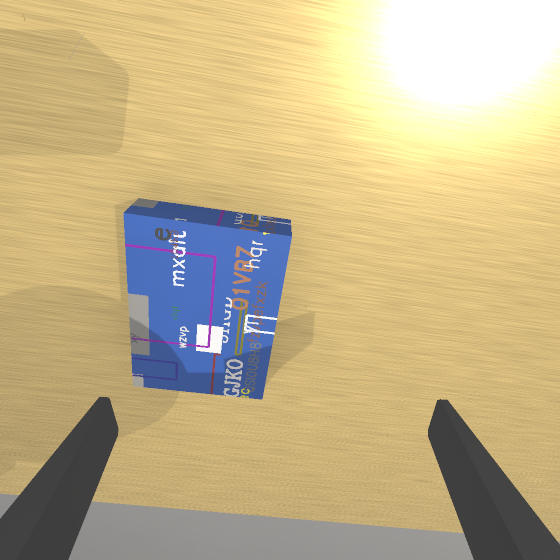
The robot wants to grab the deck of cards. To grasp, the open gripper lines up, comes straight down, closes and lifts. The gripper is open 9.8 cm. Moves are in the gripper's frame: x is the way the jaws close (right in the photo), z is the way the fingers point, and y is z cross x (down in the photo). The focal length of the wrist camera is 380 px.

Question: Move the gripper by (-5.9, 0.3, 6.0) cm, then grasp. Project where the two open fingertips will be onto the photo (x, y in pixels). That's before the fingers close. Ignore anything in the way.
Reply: (31, 309) and (252, 311)

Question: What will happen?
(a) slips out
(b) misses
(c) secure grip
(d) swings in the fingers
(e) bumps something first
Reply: e

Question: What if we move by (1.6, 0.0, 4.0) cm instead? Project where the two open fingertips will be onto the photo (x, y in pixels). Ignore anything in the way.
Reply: (190, 333) and (436, 335)

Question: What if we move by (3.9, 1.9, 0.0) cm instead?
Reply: (242, 453) and (535, 454)
